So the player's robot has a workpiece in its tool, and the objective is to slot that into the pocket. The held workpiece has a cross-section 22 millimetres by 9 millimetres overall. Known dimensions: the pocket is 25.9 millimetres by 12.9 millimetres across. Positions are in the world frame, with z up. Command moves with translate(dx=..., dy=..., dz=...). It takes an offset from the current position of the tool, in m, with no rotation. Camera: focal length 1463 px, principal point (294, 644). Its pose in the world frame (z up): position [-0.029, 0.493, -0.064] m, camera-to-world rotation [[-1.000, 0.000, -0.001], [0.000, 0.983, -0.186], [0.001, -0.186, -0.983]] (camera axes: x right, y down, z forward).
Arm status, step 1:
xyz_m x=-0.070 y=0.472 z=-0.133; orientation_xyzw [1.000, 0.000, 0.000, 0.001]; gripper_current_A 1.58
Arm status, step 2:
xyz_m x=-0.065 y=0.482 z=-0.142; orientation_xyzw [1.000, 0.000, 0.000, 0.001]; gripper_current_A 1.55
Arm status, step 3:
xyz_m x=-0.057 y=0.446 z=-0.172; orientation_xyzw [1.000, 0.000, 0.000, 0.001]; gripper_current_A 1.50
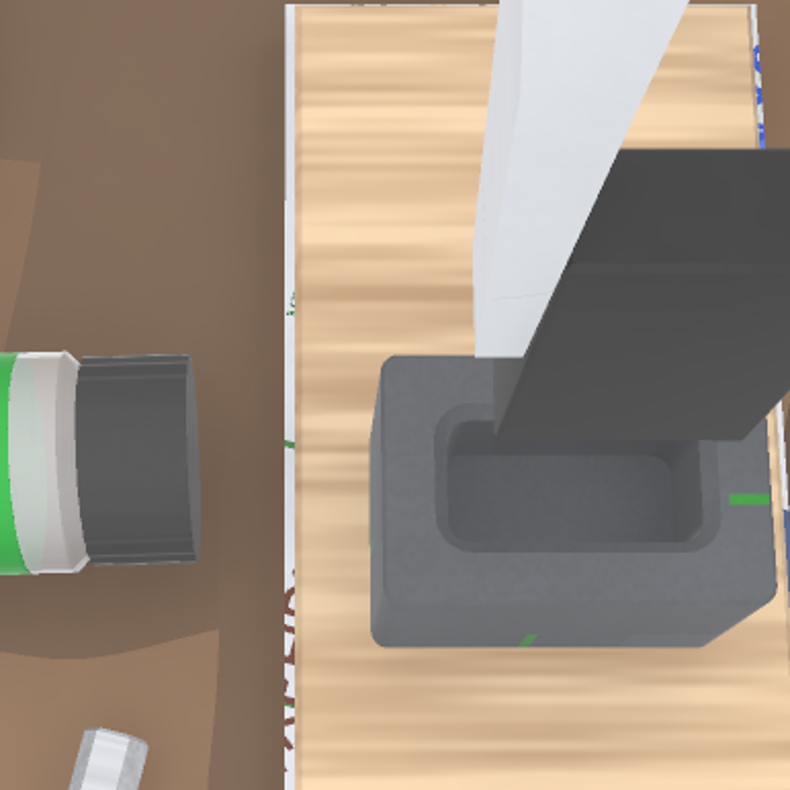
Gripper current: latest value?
1.50 A
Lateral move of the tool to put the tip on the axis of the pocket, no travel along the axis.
translate(dx=0.000, dy=0.002, dz=0.000)
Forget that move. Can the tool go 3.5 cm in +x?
translate(dx=0.035, dy=0.000, dz=0.000)
